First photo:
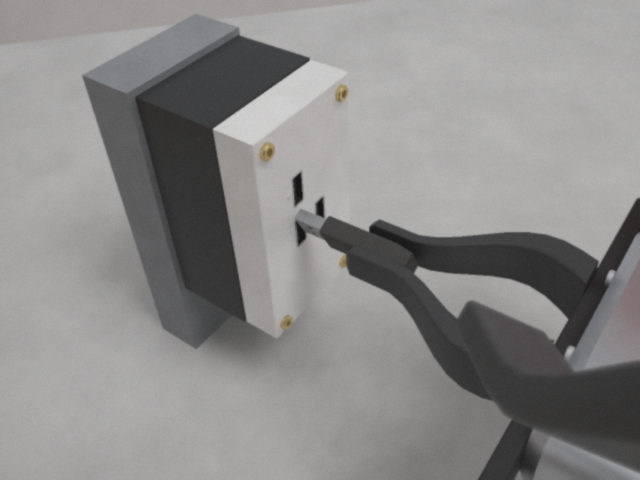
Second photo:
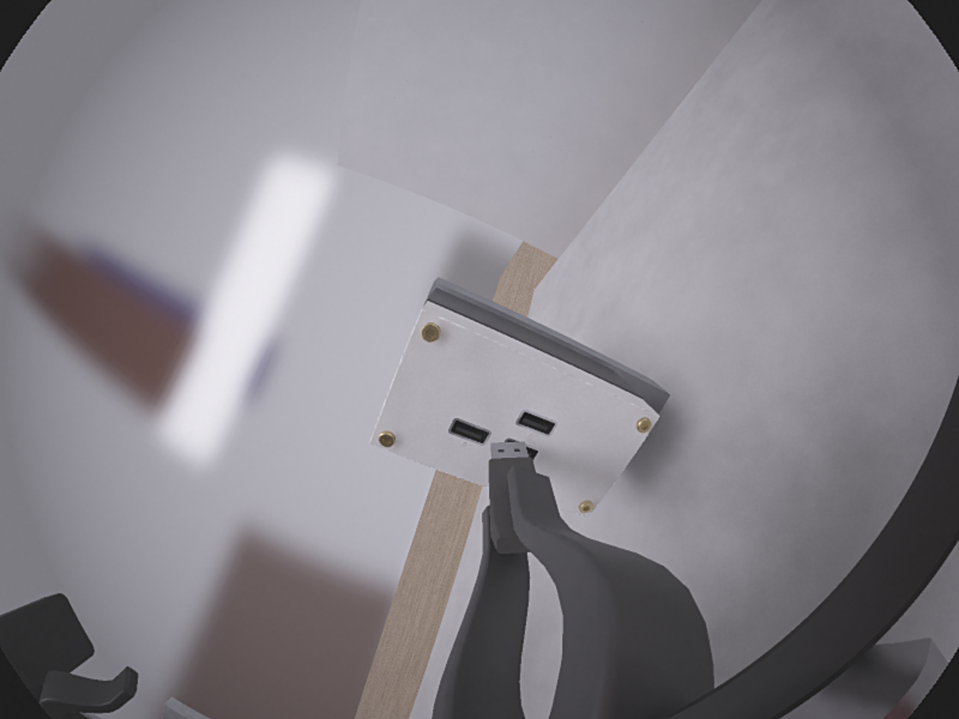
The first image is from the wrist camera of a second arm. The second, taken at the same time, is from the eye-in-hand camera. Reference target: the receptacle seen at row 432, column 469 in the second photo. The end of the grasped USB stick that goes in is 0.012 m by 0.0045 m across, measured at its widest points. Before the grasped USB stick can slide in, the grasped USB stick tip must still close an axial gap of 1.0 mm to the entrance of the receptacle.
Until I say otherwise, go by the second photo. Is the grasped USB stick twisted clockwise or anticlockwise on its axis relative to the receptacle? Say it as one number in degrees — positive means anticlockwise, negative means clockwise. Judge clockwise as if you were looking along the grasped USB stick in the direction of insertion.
26.4
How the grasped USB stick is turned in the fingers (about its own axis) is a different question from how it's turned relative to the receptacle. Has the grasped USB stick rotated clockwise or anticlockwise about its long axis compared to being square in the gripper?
anticlockwise
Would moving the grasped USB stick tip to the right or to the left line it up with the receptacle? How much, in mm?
left, 13 mm
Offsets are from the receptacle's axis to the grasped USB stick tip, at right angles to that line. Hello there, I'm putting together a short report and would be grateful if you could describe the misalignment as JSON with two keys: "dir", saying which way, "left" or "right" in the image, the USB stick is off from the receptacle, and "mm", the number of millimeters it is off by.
{"dir": "right", "mm": 13}
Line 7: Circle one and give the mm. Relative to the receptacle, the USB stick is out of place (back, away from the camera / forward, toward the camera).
Back, away from the camera, 7 mm
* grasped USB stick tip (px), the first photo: [302, 220]
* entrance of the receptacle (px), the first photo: [297, 189]
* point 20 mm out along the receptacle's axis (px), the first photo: [344, 209]
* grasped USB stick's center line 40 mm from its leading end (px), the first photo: [396, 260]
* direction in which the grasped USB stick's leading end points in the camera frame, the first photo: [-0.81, -0.35, 0.47]
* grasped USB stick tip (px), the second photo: [507, 447]
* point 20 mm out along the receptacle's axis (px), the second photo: [470, 466]
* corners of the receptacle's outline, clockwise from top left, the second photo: [455, 419], [489, 432], [483, 444], [450, 431]
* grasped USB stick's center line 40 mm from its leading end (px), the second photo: [518, 528]
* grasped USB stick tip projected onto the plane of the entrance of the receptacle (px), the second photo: [507, 445]
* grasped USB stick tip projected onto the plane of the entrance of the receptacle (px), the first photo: [300, 219]
